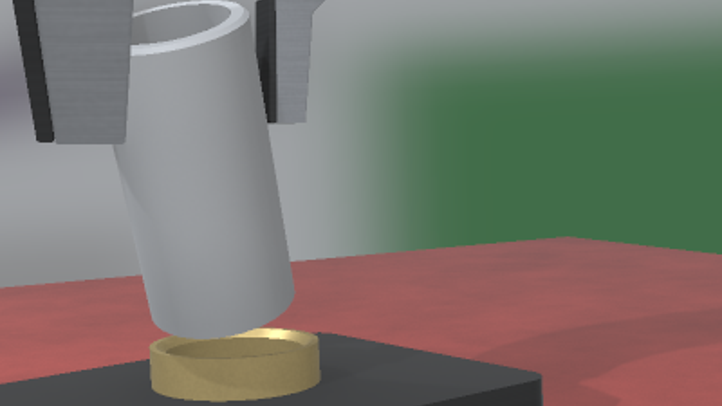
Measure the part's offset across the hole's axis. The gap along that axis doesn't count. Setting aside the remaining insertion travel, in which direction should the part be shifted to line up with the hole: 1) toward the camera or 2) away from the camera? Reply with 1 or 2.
2

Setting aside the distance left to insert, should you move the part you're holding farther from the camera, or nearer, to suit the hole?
Farther

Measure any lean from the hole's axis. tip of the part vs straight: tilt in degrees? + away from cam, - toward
+20.2°

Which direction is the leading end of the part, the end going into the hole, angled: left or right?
right

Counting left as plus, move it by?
-2.2 mm

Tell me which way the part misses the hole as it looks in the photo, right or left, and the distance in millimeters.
Left, 2.2 millimeters
